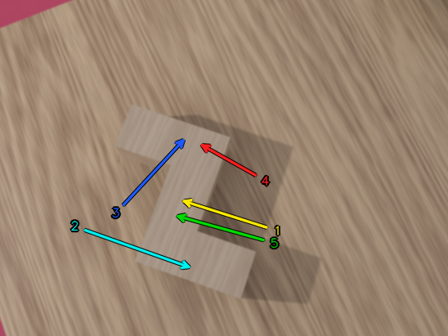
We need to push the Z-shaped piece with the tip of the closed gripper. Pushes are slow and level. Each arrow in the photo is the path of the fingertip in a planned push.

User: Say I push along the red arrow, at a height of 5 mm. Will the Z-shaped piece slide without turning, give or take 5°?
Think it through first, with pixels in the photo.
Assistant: The push goes from [255, 175] to [202, 145].
In the photo, it goes mostly left.
The center of mass is at [184, 201].
The push's line passes above the center of mass.
Pushing left, above the center of mass, turns it counterclockwise.
Answer: No
